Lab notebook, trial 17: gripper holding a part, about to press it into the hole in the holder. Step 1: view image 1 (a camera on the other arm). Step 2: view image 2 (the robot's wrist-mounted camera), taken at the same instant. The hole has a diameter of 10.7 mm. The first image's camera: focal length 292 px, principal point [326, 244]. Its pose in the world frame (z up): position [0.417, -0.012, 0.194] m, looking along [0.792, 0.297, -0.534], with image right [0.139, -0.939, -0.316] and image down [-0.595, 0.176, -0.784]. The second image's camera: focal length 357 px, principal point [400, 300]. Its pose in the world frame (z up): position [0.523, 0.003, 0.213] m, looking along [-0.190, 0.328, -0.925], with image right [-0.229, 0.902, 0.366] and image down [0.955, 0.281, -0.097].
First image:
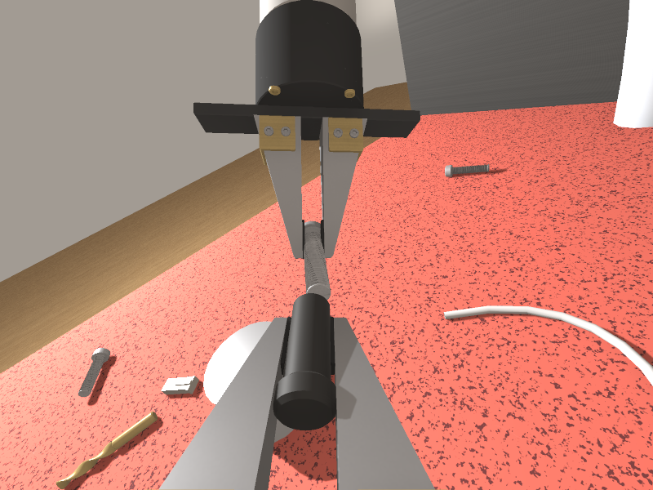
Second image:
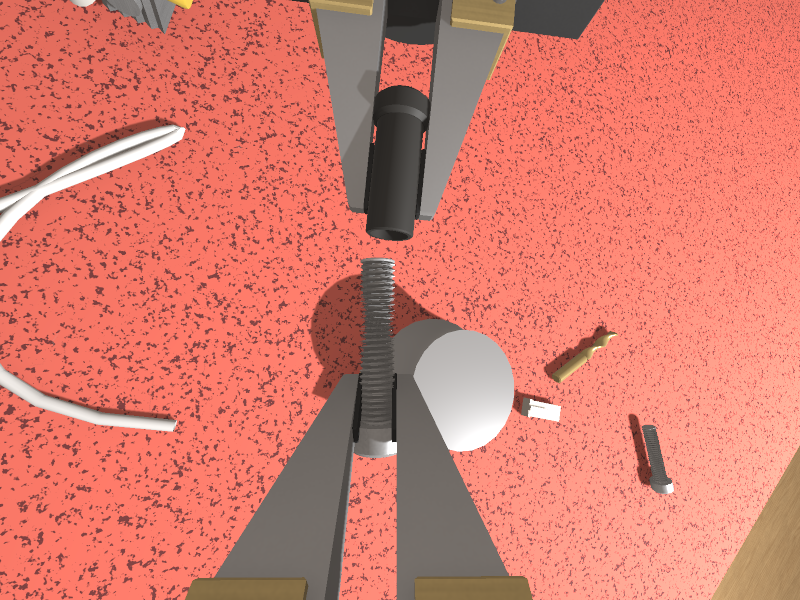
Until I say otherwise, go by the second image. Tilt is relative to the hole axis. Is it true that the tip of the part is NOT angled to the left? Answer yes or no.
no
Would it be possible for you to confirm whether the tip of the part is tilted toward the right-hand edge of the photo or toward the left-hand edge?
It is tilted toward the left-hand edge.
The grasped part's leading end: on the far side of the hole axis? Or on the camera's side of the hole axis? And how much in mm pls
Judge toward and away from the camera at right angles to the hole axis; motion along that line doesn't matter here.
0.4 mm to the far side
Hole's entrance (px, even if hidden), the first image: [311, 306]
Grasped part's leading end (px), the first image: [318, 294]
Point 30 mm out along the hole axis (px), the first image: [314, 261]
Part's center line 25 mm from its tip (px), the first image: [314, 259]
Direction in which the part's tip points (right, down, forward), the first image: [0.10, 0.50, -0.86]
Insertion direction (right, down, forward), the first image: [0.00, 0.50, -0.86]
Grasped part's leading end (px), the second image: [377, 260]
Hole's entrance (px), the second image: [389, 235]
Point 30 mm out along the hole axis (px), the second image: [378, 341]
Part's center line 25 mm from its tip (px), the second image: [377, 349]
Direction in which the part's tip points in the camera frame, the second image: [0.00, -1.00, 0.06]
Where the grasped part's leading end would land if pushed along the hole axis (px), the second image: [380, 234]
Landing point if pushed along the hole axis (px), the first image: [318, 307]
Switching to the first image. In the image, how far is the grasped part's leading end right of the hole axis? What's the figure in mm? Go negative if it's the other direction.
2.5
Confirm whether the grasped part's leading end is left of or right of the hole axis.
Right
